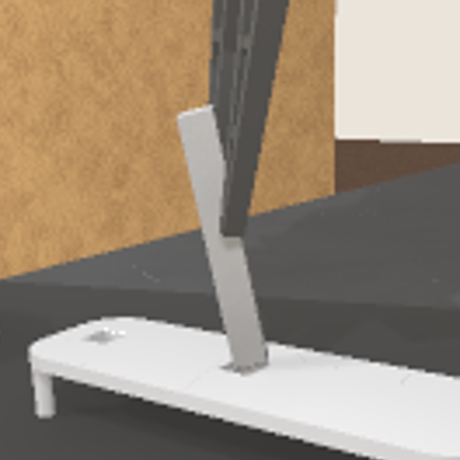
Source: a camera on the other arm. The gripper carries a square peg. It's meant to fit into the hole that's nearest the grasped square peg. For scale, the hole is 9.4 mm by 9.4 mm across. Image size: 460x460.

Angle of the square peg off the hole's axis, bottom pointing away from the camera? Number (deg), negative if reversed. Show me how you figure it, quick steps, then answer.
If it were straight, the square peg would be seen about 71° from end-on
It's seen about 73° from end-on
Its tail end leans 73 - 71 = 2° away from the camera, so its bottom points toward the camera
=> -2

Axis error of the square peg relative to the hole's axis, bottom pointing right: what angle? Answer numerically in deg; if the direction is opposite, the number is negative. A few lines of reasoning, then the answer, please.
Bottom at (251, 362)
50 mm back along its center line: (206, 159)
If it were straight, that would be at (245, 154)
The difference has a component of 39.2 px left
At about 4.41 px/mm, that's 39.2 / 4.41 = 8.9 mm
Its tail end leans asin(8.9 / 50) = 10° that way, so its bottom points right
=> 10

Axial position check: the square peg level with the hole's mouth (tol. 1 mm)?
Yes
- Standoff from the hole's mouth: 0.9 mm
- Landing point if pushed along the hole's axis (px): (251, 365)
